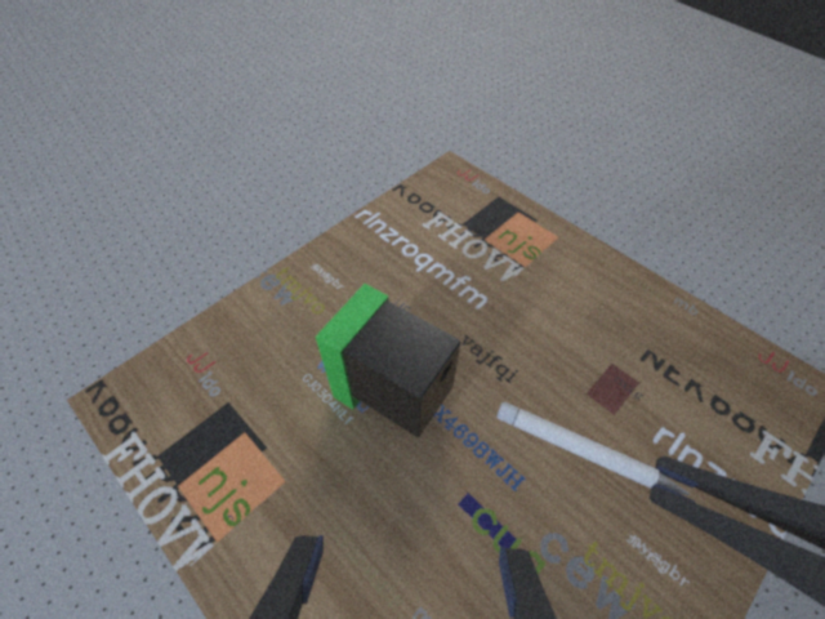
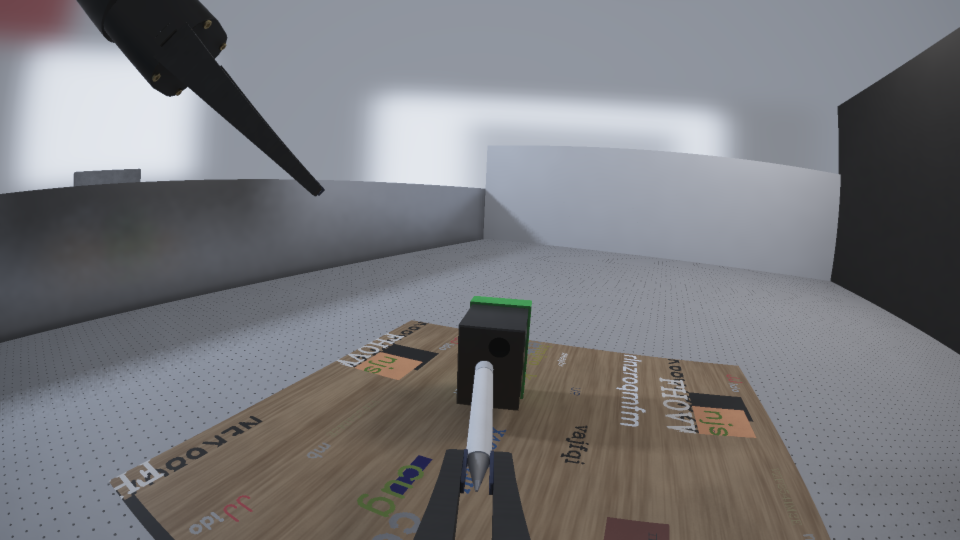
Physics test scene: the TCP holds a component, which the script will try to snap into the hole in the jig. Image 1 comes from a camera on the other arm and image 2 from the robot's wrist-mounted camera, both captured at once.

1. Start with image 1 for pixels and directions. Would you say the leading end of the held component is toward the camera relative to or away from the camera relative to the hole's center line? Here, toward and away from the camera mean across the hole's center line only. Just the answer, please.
toward
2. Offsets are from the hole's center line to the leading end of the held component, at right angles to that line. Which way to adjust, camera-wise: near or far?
Far.
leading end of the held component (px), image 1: (499, 409)
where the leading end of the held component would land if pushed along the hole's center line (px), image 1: (442, 376)
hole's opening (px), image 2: (499, 347)
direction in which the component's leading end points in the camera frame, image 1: [-0.90, -0.37, 0.25]
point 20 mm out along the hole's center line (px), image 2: (495, 361)
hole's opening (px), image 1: (446, 371)
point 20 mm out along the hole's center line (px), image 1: (479, 391)
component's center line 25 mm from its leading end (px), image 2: (482, 391)
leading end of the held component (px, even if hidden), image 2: (484, 368)
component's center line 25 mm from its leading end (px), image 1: (547, 431)
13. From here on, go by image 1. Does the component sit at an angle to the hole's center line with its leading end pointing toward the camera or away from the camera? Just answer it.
toward
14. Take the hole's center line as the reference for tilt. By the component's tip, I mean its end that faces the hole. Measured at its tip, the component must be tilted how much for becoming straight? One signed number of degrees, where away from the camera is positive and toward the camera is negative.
+3°
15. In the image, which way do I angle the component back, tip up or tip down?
Tip up
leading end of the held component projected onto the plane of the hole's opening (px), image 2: (492, 344)
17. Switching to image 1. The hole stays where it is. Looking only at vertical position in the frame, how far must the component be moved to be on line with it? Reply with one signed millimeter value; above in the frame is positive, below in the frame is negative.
+3 mm
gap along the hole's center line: 33 mm
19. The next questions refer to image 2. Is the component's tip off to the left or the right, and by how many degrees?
The left, 7°
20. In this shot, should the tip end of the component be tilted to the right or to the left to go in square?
It should be tilted to the right.
